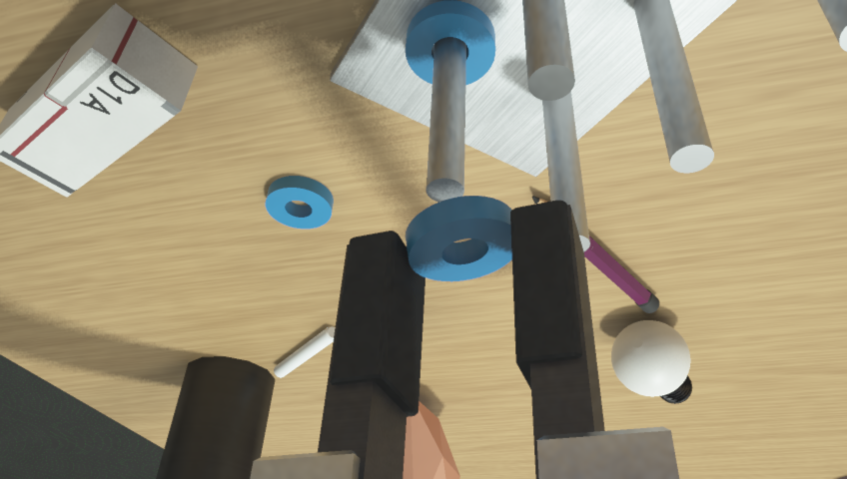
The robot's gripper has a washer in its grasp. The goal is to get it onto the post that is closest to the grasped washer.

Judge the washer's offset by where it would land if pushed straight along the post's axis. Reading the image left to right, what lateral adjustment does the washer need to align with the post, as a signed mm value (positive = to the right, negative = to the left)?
-4 mm
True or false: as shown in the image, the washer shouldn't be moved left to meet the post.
False
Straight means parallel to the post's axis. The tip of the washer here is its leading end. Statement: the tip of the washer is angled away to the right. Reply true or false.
false
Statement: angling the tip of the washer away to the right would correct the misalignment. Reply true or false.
true
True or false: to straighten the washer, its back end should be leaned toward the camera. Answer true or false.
true
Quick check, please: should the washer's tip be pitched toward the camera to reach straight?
No
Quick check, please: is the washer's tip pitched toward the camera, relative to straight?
Yes
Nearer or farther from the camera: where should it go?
nearer
